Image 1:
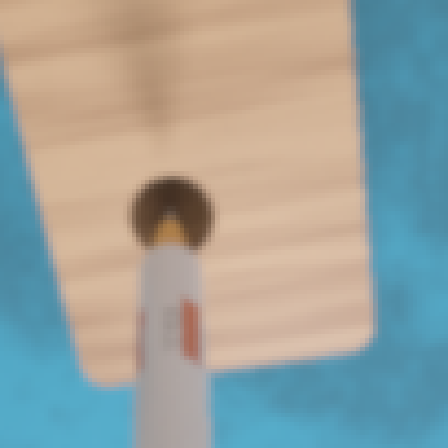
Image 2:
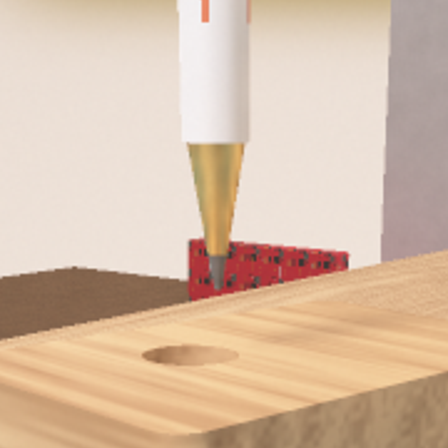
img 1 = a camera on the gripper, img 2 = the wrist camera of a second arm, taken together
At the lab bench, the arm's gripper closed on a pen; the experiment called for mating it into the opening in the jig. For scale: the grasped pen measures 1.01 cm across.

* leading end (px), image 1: (170, 212)
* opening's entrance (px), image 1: (172, 218)
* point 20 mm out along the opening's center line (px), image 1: (170, 269)
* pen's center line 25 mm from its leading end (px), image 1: (170, 284)
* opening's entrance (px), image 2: (190, 354)
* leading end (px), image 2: (218, 289)
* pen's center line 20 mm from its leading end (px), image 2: (216, 154)
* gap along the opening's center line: 9.7 mm
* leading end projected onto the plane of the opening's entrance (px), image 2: (218, 351)
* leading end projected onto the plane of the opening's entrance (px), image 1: (171, 189)
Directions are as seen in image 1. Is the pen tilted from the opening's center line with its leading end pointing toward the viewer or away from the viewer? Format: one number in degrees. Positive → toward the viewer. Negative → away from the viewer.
1
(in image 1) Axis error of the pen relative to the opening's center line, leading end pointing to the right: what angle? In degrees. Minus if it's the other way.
-1
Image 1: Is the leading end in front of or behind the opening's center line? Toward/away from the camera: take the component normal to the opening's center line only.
in front
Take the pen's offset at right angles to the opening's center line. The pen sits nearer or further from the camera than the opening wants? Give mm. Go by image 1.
Nearer, 5.2 mm.
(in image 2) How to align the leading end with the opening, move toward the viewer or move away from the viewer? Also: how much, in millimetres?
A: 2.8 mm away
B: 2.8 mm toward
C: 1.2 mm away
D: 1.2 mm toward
B
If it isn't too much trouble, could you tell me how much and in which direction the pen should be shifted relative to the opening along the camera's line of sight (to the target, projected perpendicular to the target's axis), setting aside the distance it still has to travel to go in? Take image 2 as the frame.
2.8 mm toward the camera
